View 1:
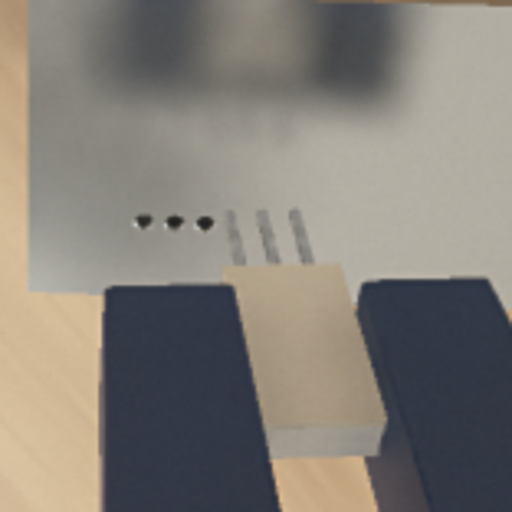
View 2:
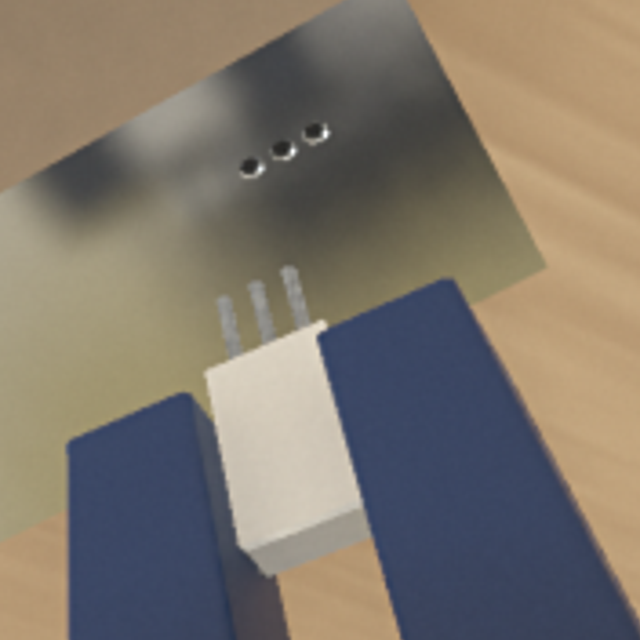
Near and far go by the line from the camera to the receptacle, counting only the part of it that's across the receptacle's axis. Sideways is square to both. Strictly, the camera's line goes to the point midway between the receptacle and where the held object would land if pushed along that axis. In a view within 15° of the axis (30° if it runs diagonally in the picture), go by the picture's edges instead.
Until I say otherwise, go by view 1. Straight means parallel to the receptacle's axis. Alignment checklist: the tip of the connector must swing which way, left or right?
right

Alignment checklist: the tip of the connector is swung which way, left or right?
left

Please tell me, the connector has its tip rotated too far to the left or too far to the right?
Too far to the left.

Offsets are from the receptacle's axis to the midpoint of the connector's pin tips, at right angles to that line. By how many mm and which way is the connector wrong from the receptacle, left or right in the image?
7.0 mm right

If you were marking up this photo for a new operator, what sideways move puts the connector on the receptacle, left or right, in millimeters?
Left, 7.0 mm

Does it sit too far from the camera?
No.

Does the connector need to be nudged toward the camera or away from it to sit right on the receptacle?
Away from it
